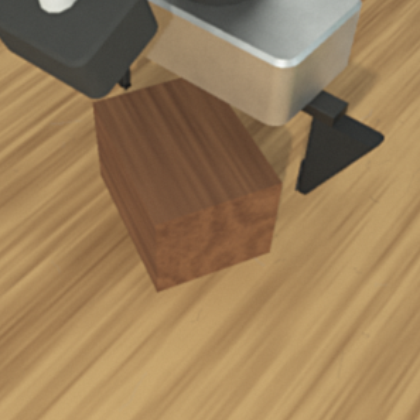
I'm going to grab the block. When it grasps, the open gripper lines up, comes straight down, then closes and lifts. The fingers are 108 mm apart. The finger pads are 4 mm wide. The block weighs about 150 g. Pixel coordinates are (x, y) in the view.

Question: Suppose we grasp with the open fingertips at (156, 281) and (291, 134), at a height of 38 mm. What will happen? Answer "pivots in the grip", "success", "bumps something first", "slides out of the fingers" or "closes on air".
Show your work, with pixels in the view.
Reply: Way in: clear.
The fingers overlap it by 14 mm from their tips.
They meet a corner or a slope.
That's too steep for friction to hold.
Answer: slides out of the fingers
